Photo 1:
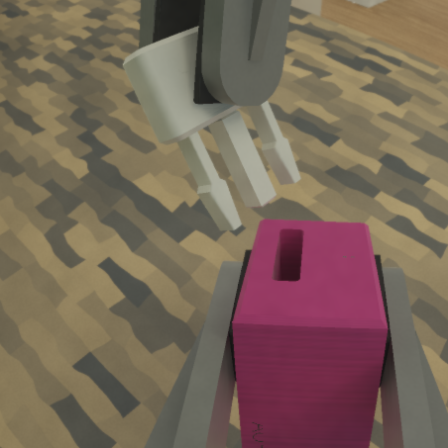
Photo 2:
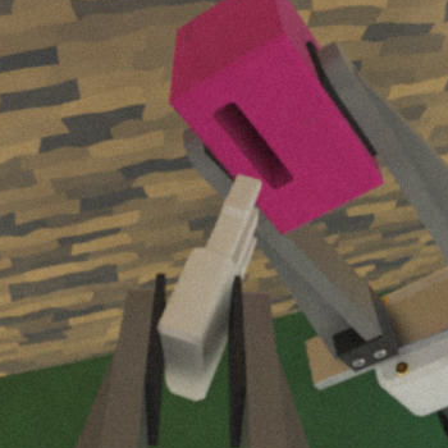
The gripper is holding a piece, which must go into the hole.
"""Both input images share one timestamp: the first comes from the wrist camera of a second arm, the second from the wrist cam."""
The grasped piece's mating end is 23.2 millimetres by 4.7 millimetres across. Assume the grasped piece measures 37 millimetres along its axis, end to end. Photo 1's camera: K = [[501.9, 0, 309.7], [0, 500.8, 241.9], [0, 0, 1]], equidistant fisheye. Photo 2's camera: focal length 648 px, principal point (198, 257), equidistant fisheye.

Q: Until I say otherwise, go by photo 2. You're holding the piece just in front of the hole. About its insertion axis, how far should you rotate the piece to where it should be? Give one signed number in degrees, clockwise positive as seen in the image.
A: -37°

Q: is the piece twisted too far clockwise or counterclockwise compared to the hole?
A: clockwise

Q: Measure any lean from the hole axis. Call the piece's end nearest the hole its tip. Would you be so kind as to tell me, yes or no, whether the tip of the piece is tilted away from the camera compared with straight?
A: No

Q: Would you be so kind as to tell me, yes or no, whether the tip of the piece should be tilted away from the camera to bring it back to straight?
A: Yes

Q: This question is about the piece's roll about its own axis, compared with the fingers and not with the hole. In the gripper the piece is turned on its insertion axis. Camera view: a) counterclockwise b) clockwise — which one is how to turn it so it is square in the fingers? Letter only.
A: b

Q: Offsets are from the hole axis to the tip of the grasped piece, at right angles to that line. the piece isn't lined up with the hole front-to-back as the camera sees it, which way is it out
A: back, away from the camera

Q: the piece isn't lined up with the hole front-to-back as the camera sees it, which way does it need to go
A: forward, toward the camera

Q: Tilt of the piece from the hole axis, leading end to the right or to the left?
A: Right
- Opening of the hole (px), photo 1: (289, 252)
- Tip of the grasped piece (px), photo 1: (262, 203)
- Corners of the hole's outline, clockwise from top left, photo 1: (280, 228), (304, 229), (299, 281), (271, 280)
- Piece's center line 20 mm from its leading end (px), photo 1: (220, 111)
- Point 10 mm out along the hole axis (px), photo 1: (289, 210)
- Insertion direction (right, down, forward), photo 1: [-0.03, 0.89, 0.45]
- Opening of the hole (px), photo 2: (254, 147)
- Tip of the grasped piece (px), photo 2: (247, 211)
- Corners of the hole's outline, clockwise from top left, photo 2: (210, 114), (233, 100), (295, 179), (273, 191)
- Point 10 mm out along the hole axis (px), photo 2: (257, 175)
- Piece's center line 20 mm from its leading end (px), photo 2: (213, 292)
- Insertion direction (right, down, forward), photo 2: [0.02, -0.69, 0.73]
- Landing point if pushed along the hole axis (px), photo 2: (244, 172)
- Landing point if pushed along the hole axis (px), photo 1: (262, 260)

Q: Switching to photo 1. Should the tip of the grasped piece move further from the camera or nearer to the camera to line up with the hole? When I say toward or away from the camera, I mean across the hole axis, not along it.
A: Further

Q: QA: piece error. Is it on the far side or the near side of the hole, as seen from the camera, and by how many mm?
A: Near side, 3.8 mm
